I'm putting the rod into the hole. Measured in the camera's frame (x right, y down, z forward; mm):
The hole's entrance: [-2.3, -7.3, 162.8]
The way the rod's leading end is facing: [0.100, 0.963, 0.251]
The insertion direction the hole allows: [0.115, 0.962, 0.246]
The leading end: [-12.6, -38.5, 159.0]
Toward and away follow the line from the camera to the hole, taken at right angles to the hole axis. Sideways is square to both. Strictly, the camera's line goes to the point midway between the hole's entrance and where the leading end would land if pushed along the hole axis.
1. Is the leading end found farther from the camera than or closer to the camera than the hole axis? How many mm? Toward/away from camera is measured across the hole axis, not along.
4.4 mm farther
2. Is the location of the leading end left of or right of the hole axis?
Left
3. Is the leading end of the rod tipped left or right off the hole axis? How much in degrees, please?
1 deg left
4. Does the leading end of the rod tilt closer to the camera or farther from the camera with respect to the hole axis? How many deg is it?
0 deg
